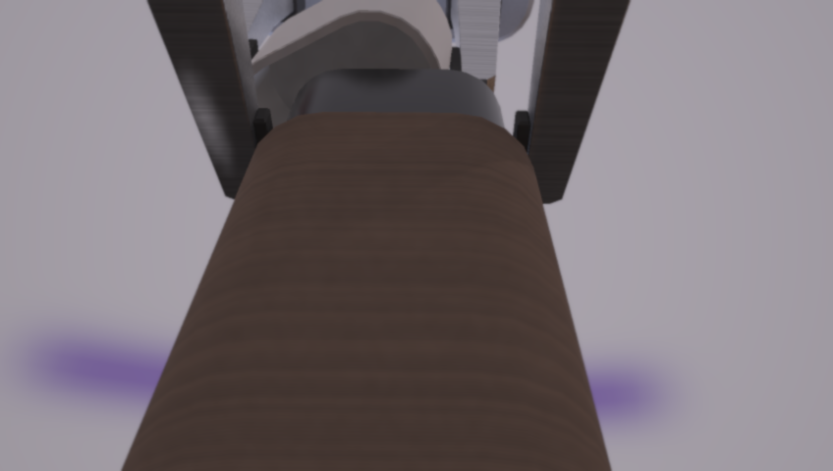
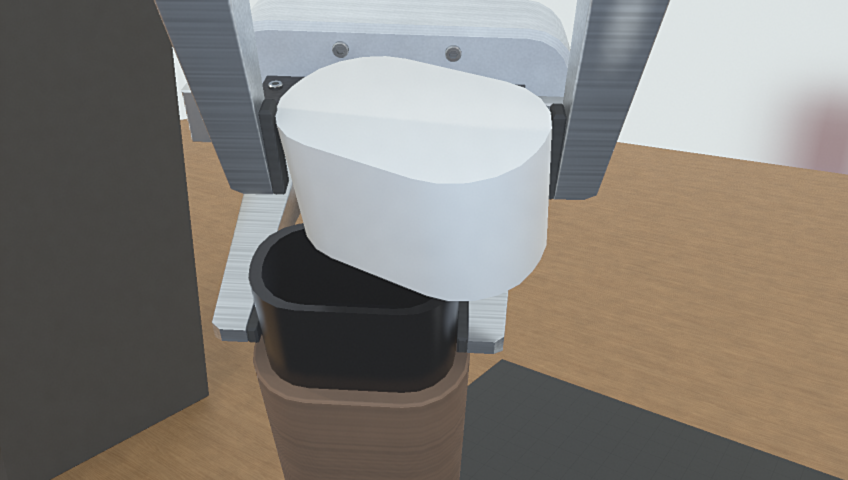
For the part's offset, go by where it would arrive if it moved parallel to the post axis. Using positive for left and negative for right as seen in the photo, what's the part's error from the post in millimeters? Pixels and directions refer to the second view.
-13.1 mm
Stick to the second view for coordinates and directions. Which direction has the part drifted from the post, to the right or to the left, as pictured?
It has drifted to the right.
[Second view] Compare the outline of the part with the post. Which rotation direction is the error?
Clockwise
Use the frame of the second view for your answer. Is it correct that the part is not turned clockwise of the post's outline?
No
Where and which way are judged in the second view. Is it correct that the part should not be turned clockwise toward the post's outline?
Yes
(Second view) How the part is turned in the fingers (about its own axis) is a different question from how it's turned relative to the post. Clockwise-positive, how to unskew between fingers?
-30°
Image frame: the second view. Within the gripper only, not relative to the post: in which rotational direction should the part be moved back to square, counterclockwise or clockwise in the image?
Counterclockwise
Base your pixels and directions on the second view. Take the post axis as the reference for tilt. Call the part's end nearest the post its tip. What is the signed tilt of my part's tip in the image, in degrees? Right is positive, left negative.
5°
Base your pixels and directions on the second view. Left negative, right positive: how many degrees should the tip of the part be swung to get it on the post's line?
-5°
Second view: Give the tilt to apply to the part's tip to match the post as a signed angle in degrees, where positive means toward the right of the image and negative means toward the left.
-5°
